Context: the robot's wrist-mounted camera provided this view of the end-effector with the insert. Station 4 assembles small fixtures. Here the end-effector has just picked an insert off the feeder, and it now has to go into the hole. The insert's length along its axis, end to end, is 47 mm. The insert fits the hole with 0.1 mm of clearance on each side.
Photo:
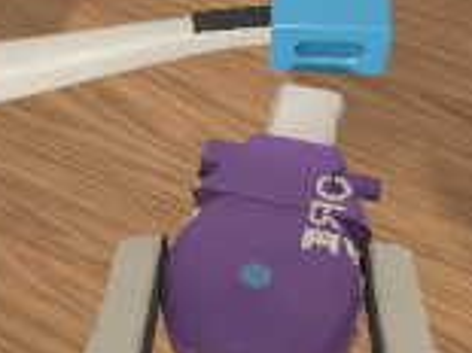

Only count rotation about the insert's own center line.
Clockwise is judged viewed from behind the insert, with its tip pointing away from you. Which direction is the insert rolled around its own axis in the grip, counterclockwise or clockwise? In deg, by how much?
counterclockwise, 7°

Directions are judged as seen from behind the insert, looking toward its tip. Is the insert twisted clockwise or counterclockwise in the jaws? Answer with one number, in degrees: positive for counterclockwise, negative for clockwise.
+7

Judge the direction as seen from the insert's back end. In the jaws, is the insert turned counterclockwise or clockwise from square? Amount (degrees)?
counterclockwise, 7°

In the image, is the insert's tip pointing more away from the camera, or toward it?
away
